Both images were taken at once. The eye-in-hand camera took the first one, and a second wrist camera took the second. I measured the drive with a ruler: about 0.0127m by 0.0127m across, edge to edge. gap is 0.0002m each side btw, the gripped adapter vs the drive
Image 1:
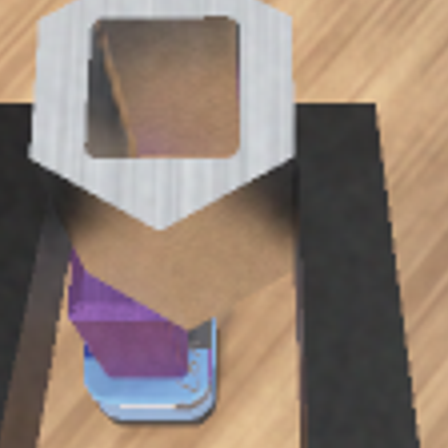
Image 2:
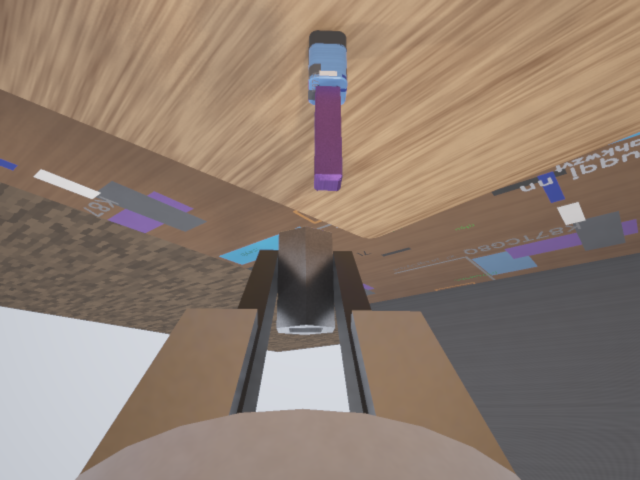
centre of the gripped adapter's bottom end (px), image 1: (190, 213)
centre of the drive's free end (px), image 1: (119, 267)
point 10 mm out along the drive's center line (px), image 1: (112, 251)
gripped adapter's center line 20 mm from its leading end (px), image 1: (178, 157)
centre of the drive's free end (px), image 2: (327, 185)
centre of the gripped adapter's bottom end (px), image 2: (305, 237)
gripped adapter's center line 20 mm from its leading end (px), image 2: (305, 282)
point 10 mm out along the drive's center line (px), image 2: (328, 204)
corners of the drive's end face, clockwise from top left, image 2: (316, 179), (340, 179), (338, 191), (316, 191)
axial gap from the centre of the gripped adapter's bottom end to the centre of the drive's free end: 2.6 cm
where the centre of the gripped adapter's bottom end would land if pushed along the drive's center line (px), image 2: (306, 186)
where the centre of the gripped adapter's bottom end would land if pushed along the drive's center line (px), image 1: (198, 261)
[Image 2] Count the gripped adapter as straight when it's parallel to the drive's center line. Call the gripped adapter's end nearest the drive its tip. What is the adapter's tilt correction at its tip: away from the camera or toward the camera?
The tip needs 3° away from the camera.
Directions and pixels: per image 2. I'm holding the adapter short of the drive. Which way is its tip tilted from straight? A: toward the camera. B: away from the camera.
A
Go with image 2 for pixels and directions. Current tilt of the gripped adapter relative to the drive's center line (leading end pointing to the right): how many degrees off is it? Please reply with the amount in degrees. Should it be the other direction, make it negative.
-1
